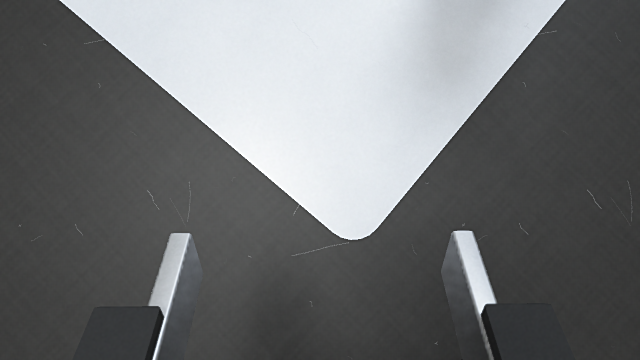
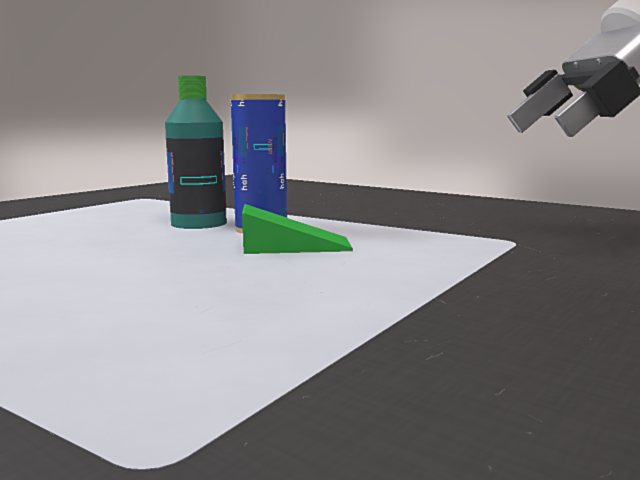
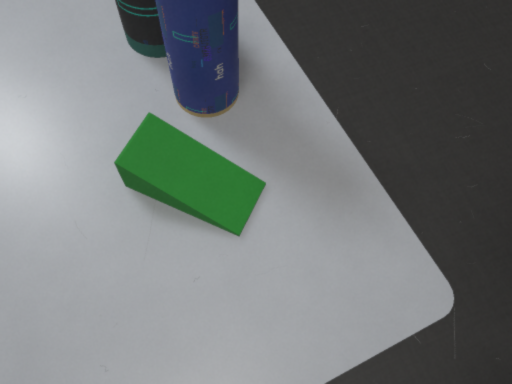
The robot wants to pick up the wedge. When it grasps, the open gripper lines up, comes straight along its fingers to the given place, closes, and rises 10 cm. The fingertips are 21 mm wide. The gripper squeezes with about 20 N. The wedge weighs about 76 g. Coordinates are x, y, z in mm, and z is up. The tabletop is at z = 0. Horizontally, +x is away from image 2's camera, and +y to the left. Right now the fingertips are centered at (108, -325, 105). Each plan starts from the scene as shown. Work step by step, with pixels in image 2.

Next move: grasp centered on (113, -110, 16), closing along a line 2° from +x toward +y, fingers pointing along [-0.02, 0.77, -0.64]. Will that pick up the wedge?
Open fingertips: (286, 221) and (283, 239)
Their height above the table: 16 mm
Way in: clear.
The fingers overlap it by 15 mm from their tips.
Width at the pads: 47 mm
Once gripped, the pads press on it head-on.
Weight: about 76 g
Center of mass: (282, 233)
The pads can hold that.
Answer: Yes.

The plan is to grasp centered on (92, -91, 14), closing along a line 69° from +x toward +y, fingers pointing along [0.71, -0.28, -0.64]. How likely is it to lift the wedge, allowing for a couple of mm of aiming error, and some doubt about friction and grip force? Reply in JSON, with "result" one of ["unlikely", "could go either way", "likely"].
Open fingertips: (219, 233) and (303, 239)
Their height above the table: 14 mm
Way in: clear.
The fingers overlap it by 22 mm from their tips.
They meet a corner or a slope.
That's too steep for friction to hold.
Answer: {"result": "unlikely"}

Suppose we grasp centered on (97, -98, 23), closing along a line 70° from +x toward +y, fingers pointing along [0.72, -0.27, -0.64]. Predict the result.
Open fingertips: (227, 222) and (312, 228)
Their height above the table: 23 mm
Way in: clear.
The fingers overlap it by 21 mm from their tips.
They meet a corner or a slope.
That's too steep for friction to hold.
Answer: It slips out of the fingers as they lift.
